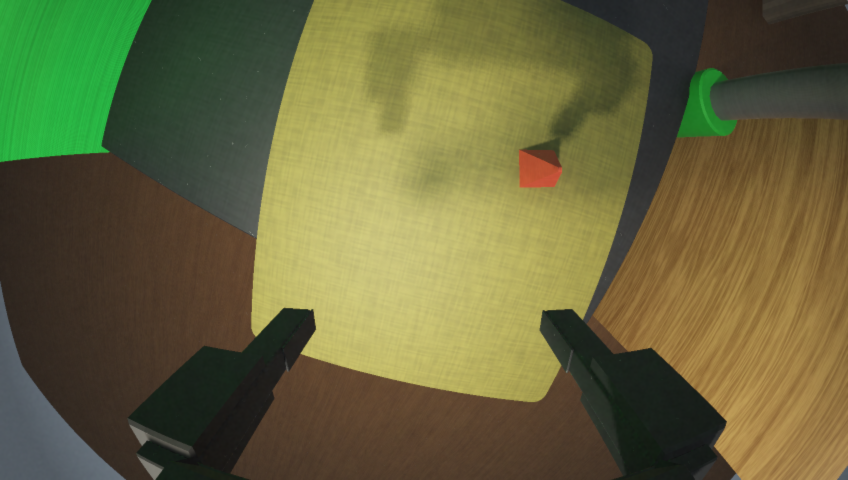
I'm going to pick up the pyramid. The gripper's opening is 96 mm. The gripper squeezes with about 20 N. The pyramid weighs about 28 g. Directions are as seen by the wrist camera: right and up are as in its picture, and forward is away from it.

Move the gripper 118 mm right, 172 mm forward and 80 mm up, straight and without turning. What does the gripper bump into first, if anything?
Nothing

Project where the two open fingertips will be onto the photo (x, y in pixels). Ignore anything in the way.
(498, 191) and (586, 195)

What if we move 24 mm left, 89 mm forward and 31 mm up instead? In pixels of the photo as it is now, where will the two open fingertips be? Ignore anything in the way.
(323, 244) and (461, 244)

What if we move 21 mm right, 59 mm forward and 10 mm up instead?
(380, 279) and (538, 278)

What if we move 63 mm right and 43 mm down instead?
(462, 411) and (641, 387)

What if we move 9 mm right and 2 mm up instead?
(335, 316) and (560, 315)
